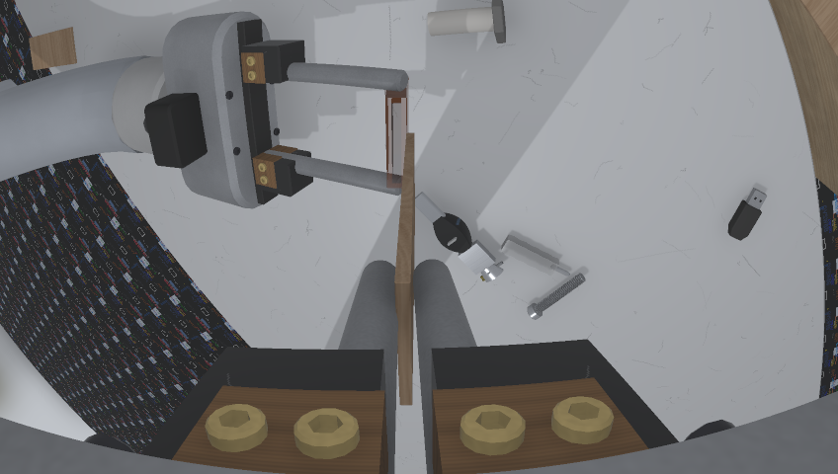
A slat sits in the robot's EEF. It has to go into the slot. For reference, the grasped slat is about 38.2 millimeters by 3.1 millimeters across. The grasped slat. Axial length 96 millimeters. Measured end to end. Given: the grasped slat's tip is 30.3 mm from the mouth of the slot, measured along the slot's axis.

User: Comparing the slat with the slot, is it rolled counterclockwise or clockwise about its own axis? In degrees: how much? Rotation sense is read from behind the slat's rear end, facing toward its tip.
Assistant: counterclockwise, 1°
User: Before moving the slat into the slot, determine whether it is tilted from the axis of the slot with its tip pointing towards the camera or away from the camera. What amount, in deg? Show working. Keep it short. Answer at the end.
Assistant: Tip at (410, 177)
50 mm back along its center line: (408, 242)
If it were straight, that would be at (414, 245)
The difference has a component of 2.8 px towards the camera
At about 2.78 px/mm, that's 2.8 / 2.78 = 1.0 mm
Its rear end leans asin(1.0 / 50) = 1° that way, so its tip points away from the camera
Answer: away, 1°
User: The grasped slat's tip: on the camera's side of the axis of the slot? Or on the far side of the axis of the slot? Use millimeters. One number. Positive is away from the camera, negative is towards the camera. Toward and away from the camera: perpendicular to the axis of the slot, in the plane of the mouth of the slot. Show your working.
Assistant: Tip at (410, 177), slot at (396, 144)
Gap along the axis ≈ 30.3 mm
Pushed straight in, it lands at (409, 151)
Its miss has a component of 6.9 px away from the camera
Scale that way ≈ 2.02 px/mm
Offset = 6.9 / 2.02 = 3.4 mm
Answer: 3.4
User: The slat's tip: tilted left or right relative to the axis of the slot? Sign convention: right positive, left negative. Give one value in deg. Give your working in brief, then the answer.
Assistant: Tip at (410, 177)
50 mm back along its center line: (408, 242)
If it were straight, that would be at (414, 245)
The difference has a component of 5.9 px left
At about 3.31 px/mm, that's 5.9 / 3.31 = 1.8 mm
Its rear end leans asin(1.8 / 50) = 2° that way, so its tip points right
Answer: 2
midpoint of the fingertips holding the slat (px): (406, 278)
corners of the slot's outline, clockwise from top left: (391, 103), (401, 103), (401, 183), (392, 183)
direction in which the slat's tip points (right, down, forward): [0.01, -0.52, 0.86]
